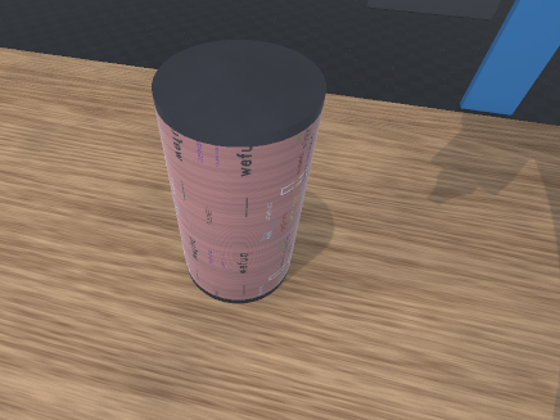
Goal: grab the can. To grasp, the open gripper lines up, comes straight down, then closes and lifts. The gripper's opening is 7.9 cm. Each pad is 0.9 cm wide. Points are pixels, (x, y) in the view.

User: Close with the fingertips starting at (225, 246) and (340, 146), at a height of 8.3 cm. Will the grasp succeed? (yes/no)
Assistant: no
